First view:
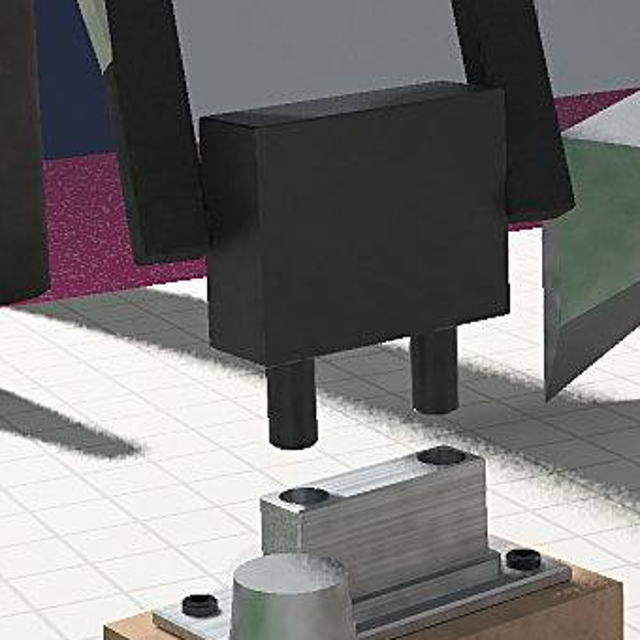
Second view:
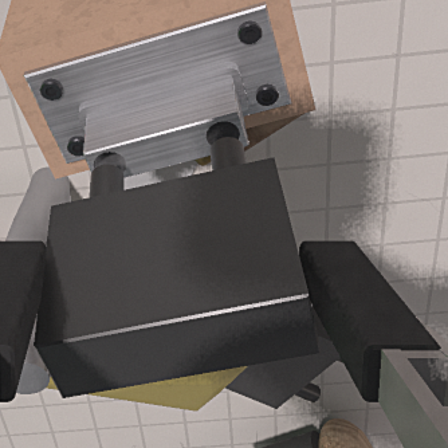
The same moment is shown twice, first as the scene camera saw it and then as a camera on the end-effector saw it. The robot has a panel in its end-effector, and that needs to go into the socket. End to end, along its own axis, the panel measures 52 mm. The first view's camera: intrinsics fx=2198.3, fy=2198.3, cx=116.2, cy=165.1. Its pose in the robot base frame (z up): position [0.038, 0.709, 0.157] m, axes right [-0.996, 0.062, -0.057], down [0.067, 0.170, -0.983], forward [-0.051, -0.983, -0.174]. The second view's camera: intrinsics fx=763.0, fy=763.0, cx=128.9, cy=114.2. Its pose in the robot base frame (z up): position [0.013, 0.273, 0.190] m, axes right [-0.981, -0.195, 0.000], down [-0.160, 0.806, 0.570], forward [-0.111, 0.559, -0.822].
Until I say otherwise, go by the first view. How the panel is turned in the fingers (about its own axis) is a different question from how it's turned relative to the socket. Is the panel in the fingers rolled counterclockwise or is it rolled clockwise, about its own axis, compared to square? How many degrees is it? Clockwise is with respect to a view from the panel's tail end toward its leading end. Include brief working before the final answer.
Across its leading end, its midline runs from (274, 449) to (453, 405)
Square in the fingers, that would run from (260, 441) to (469, 412)
So it's rolled about 16° counterclockwise
Answer: Counterclockwise, 16°
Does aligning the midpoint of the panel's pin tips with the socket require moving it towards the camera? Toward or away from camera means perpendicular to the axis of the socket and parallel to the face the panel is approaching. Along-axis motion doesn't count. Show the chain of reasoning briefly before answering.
The first view: leading end at (366, 426), socket at (374, 476)
The second view: leading end at (166, 162), socket at (165, 150)
Let g be the gap along the axis, d the offset away from the first view's camera, and s the offset to the right in the first view
s ≈ -1.0 mm
In the first view it looks 7.8 mm out along the axis: 0.95 g + 0.31 d = 7.8
In the second view it looks 2.8 mm out along the axis: 0.61 g - 0.72 d + 0.34 s = 2.8
Solving: g = 7.5 mm, d = 2.0 mm
Answer: Yes
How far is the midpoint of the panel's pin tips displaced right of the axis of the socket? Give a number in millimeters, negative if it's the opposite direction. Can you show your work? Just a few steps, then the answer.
Leading end at (366, 426), socket at (374, 476)
Gap along the axis ≈ 7.5 mm
Pushed straight in, it lands at (367, 472)
Its miss has a component of 6.4 px left
Scale that way ≈ 6.36 px/mm
Offset = 6.4 / 6.36 = 1.0 mm
Answer: -1.0
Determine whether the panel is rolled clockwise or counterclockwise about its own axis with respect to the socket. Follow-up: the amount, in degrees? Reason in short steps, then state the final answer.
Across its leading end, its midline runs from (274, 449) to (453, 405)
Matched to the socket, that would run from (277, 450) to (450, 404)
So it's rolled about 3° clockwise
Answer: Clockwise, 3°
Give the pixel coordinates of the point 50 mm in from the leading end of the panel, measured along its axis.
(353, 114)
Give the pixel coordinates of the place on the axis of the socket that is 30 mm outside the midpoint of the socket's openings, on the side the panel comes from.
(367, 290)
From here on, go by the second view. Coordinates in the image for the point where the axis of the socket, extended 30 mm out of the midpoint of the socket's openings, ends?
(171, 239)
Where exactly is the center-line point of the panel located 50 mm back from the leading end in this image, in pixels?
(177, 341)
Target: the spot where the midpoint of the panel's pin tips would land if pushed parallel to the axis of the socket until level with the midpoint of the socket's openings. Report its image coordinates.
(164, 142)
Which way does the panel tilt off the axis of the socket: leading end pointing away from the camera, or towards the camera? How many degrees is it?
0°
